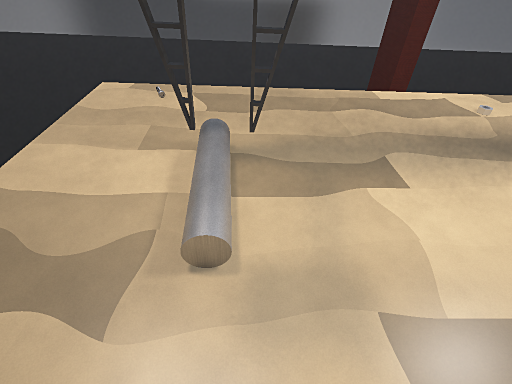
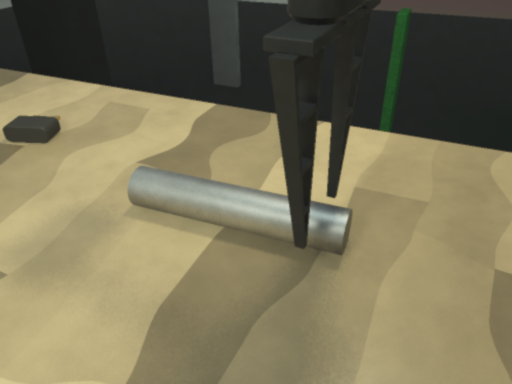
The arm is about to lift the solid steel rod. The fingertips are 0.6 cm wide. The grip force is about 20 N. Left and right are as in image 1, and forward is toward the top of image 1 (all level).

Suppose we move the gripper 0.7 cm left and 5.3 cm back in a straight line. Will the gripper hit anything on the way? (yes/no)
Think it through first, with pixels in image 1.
Path of the gripper's tip: (222, 129) to (207, 158)
Height above the table: 2.7 cm to 2.7 cm
Nothing is in the way.
Answer: no
